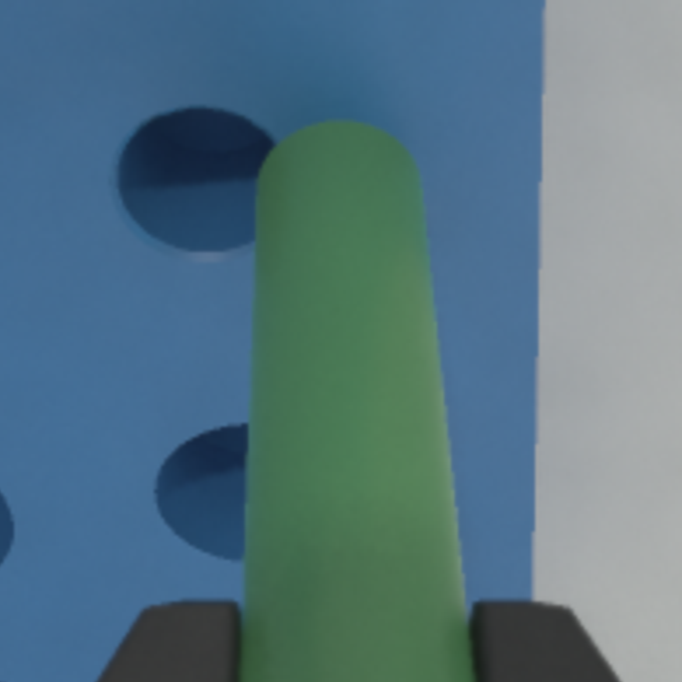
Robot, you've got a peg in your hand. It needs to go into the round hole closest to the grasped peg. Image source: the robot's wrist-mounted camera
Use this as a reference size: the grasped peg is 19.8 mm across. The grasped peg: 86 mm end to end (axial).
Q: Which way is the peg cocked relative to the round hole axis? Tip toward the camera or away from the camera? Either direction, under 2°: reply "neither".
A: neither

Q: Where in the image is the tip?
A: [339, 192]

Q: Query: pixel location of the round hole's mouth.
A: [202, 187]

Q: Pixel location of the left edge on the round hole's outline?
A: [116, 183]

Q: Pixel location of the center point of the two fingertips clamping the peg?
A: [355, 617]

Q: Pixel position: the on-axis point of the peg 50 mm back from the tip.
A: [349, 491]

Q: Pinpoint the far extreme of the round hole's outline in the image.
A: [202, 256]

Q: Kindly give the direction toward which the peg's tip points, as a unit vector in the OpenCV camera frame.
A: [0.00, -0.70, 0.72]

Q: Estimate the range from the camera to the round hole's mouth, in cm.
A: 18.3 cm

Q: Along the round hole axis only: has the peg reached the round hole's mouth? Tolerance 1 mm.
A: yes

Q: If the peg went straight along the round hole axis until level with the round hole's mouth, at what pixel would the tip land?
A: [339, 191]

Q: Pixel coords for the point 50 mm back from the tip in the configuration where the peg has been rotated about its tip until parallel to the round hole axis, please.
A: [345, 493]
